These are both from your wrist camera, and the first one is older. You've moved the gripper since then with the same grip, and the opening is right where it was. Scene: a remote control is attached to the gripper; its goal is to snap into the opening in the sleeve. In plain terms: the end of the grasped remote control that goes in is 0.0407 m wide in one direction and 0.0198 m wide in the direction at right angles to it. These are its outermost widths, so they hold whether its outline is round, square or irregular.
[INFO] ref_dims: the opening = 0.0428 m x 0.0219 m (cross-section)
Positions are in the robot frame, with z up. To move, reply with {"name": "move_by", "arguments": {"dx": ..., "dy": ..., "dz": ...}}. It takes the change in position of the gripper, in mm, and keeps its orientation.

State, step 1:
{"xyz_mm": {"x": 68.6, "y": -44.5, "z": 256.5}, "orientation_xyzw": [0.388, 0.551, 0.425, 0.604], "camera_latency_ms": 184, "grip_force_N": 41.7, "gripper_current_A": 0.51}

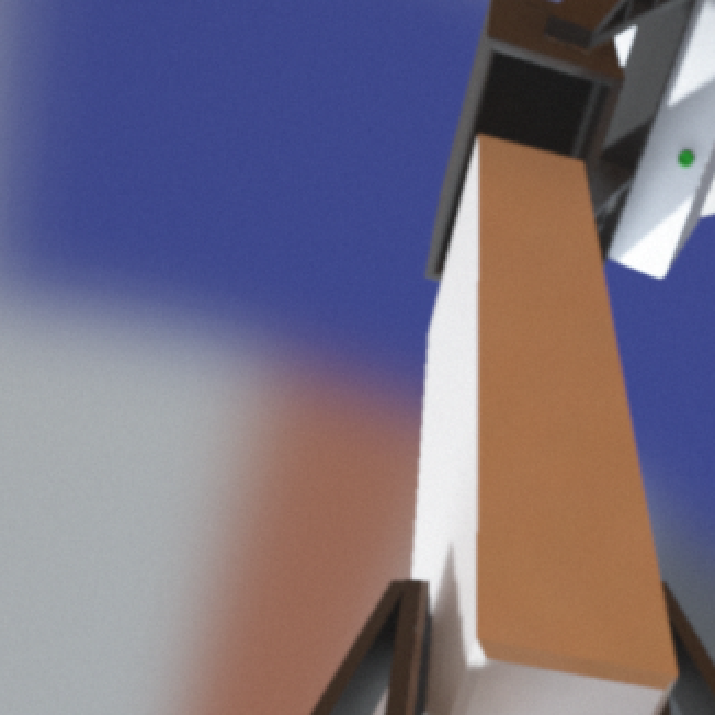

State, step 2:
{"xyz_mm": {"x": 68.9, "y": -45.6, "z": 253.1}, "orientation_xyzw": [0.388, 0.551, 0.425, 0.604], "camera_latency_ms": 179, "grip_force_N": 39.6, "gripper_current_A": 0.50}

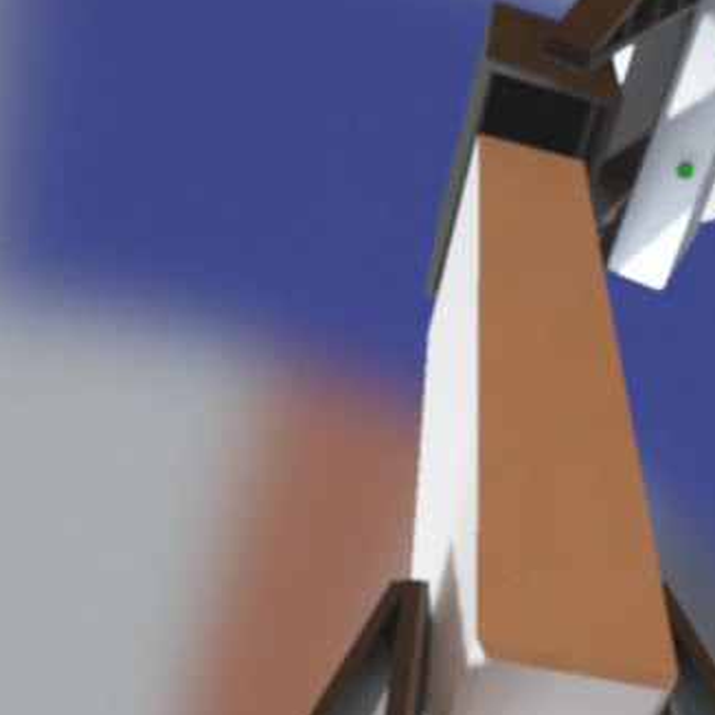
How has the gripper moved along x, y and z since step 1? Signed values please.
{"x": 0.3, "y": -1.1, "z": -3.4}
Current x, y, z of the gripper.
{"x": 68.9, "y": -45.6, "z": 253.1}
